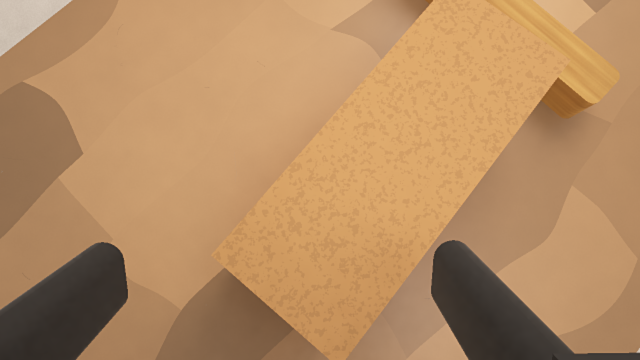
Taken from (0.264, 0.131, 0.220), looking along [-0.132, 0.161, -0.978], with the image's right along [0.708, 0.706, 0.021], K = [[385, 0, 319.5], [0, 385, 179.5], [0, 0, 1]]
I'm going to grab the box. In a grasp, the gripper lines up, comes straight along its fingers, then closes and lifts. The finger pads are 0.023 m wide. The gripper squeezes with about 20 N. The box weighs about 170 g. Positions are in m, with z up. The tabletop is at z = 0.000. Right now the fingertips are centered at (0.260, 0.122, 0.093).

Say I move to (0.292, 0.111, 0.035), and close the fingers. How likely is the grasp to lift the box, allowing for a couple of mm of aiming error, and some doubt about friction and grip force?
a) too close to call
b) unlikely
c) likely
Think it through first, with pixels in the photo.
Open fingertips: (215, 340) and (430, 338)
Their height above the table: 0.035 m
Way in: clear.
The fingers overlap it by 0.025 m from their tips.
They meet a corner or a slope.
That's too steep for friction to hold.
Answer: b
